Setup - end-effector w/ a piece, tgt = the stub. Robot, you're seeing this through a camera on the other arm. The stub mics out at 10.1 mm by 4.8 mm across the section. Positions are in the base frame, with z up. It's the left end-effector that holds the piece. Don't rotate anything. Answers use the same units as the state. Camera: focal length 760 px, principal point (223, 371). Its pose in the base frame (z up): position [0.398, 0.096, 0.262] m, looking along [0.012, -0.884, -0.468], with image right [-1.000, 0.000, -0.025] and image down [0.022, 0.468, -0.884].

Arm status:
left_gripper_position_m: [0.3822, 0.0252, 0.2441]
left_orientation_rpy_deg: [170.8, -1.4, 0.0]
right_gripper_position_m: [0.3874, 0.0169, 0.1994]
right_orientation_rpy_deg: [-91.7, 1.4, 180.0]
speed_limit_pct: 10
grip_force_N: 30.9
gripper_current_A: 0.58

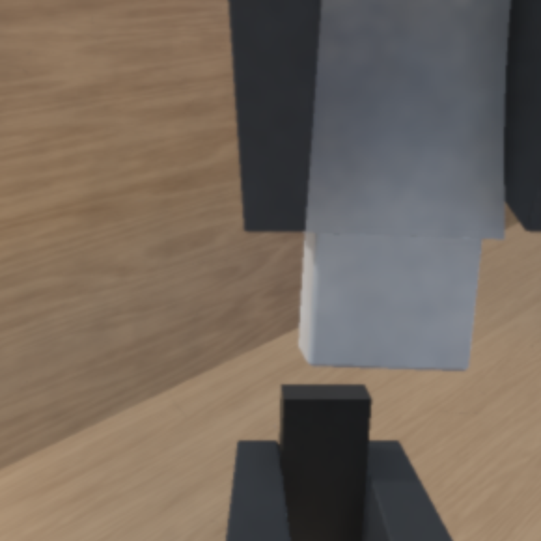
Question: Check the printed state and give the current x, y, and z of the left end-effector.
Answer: [0.3822, 0.0252, 0.2441]
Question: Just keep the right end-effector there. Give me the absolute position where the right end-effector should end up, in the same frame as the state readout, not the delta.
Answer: [0.3874, 0.0169, 0.1994]
